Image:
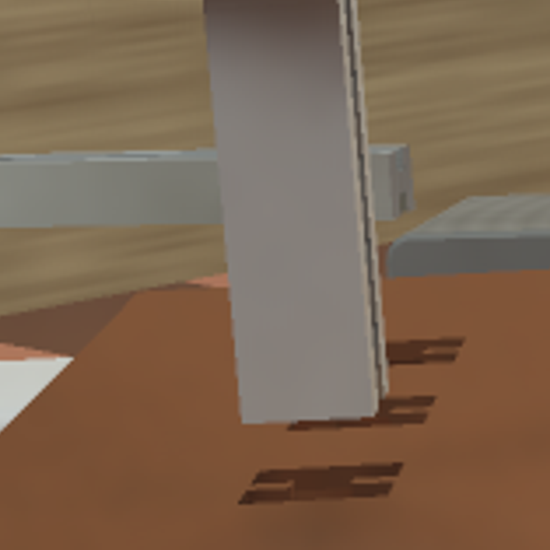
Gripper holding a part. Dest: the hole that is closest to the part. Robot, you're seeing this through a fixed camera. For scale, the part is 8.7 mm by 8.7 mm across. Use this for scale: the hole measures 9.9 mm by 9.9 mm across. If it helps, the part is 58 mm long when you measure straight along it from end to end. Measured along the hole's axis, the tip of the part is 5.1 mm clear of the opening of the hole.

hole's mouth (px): (322, 483)
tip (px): (316, 406)
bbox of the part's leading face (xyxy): [243, 391, 387, 423]
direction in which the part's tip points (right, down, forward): [0.05, 0.98, 0.22]
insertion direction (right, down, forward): [0.05, 0.98, 0.22]
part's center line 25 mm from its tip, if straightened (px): (283, 32)
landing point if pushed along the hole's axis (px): (323, 481)
